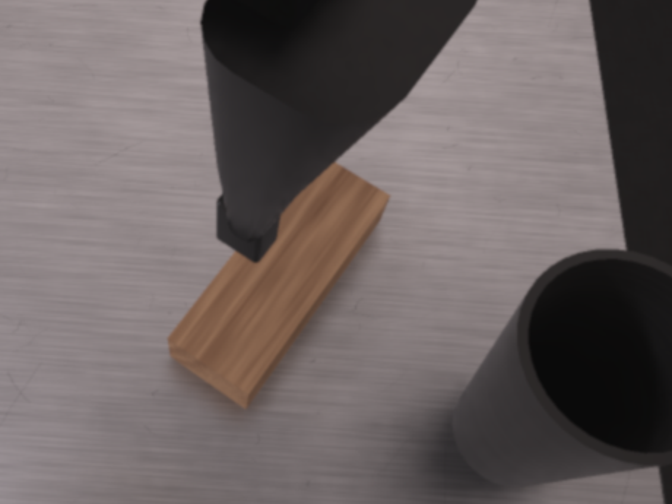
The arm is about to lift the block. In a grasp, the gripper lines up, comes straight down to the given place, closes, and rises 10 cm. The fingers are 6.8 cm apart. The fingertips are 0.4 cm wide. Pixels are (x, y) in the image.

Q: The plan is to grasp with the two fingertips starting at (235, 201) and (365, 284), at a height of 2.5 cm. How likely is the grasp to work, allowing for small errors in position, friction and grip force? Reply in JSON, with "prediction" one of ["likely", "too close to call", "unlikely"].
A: {"prediction": "too close to call"}
